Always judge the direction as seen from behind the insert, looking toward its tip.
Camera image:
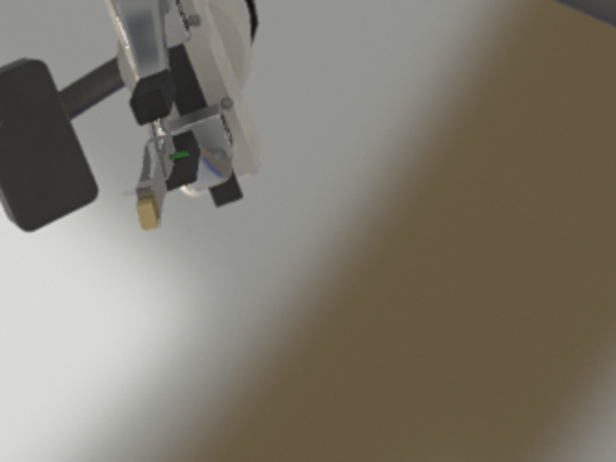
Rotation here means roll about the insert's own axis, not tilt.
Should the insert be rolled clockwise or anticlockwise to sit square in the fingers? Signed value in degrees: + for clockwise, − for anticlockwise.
9
